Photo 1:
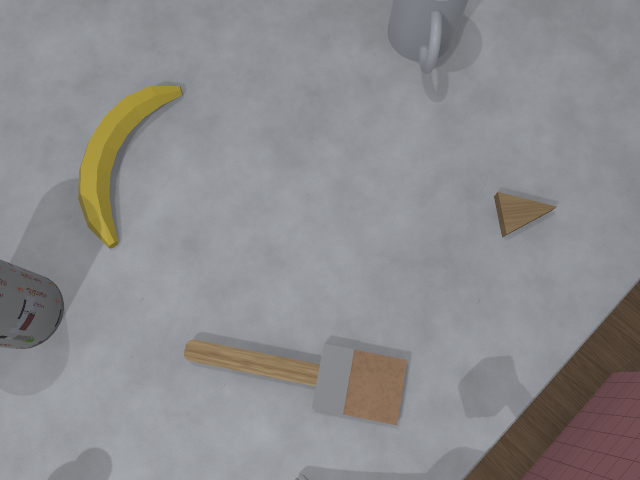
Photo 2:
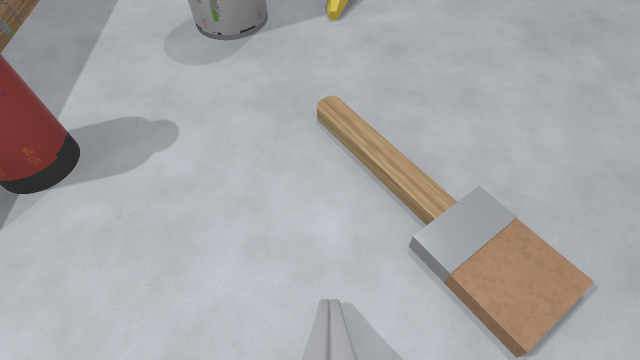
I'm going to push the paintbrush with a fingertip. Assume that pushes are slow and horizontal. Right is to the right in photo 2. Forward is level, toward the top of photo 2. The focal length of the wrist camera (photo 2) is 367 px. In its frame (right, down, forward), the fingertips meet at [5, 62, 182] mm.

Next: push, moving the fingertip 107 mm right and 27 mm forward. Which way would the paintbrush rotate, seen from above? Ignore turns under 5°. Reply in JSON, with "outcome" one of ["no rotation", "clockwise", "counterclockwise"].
{"outcome": "counterclockwise"}

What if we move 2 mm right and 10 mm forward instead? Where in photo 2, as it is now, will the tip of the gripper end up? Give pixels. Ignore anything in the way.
[334, 285]

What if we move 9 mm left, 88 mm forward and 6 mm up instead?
[312, 157]
